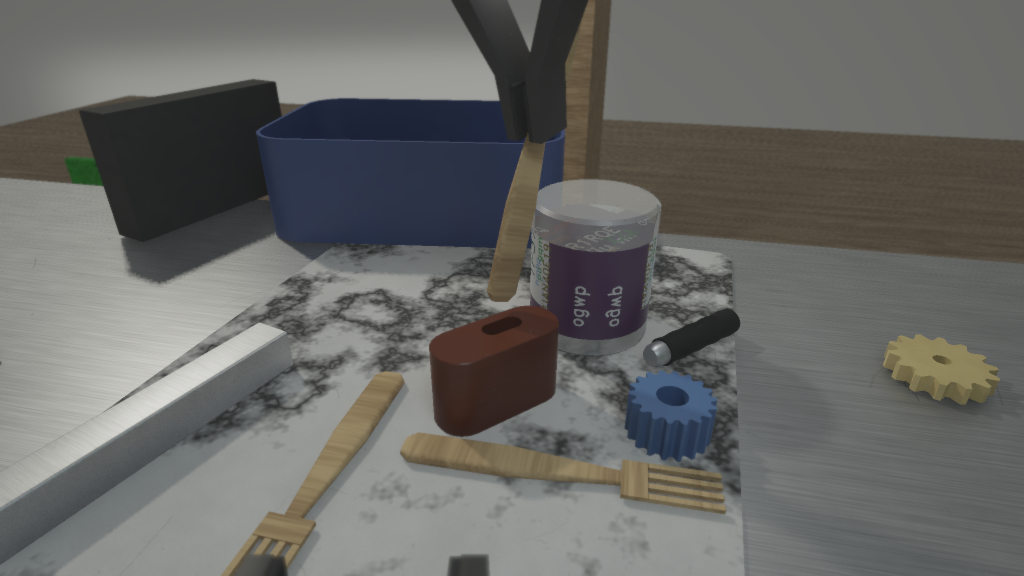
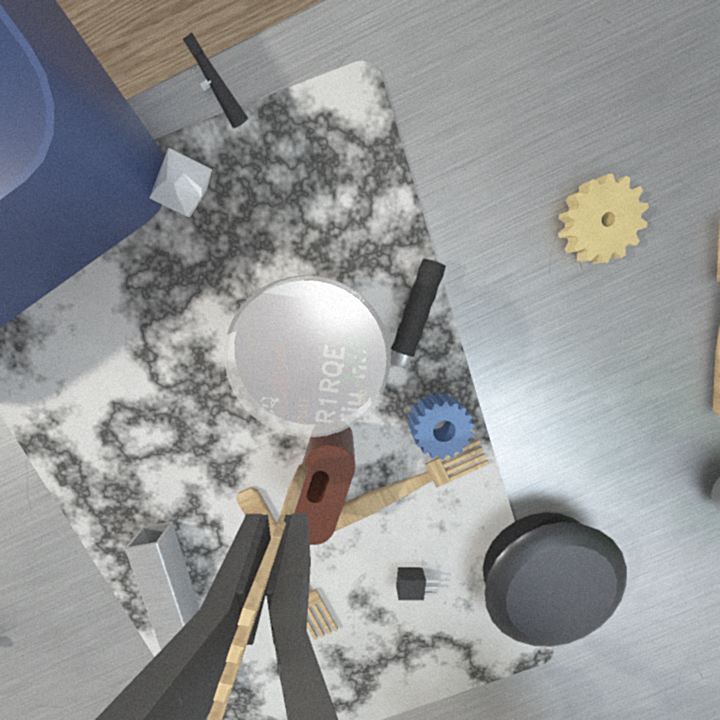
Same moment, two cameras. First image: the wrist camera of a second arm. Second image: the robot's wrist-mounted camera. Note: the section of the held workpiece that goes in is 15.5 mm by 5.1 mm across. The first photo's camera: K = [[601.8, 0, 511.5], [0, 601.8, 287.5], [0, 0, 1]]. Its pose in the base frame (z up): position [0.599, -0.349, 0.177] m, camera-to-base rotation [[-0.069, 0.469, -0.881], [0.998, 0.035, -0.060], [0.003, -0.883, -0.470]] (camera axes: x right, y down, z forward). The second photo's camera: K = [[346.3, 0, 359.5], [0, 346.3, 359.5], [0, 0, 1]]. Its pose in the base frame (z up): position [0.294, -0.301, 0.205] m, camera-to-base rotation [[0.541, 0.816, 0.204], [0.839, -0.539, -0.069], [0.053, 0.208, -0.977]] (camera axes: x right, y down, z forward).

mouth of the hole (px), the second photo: [317, 487]
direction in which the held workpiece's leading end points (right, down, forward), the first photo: [-0.22, 0.94, 0.25]
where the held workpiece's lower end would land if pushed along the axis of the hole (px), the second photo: [301, 471]
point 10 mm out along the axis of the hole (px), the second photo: [316, 498]
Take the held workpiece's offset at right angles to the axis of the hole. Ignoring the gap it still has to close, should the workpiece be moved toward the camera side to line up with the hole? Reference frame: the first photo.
Yes
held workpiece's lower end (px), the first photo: [499, 300]
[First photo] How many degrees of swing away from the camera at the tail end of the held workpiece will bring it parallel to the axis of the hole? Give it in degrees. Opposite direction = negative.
-13.0
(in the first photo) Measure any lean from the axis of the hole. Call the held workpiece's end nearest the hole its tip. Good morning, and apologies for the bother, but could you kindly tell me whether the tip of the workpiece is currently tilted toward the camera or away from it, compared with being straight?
Toward
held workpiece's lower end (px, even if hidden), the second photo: [299, 477]
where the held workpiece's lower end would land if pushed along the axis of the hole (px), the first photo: [499, 311]
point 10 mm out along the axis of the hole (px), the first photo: [501, 305]
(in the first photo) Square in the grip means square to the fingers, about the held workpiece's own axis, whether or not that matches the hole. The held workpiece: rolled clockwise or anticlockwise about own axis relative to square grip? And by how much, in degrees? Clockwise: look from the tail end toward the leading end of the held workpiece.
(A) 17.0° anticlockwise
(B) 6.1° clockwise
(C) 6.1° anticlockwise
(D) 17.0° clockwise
D
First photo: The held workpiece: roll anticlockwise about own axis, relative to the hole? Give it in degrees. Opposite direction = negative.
-0.7
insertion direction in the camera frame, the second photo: [-0.05, -0.21, 0.98]
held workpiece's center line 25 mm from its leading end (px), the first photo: [511, 247]
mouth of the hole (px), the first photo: [501, 325]
